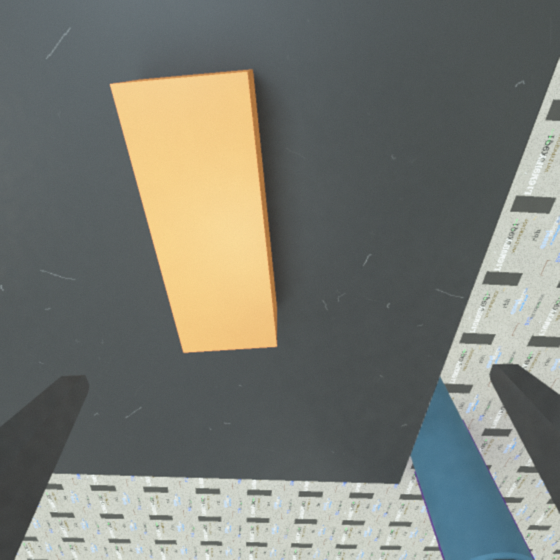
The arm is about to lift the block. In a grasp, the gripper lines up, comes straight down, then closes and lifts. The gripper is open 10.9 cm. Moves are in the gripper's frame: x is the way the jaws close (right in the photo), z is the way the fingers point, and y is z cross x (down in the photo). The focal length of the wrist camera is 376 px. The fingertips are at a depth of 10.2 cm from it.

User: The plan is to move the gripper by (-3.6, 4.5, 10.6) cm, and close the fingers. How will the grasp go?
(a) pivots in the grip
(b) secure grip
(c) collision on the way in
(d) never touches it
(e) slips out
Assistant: b

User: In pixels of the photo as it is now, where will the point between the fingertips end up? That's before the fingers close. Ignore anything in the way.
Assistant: (222, 300)

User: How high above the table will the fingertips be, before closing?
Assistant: 2.9 cm
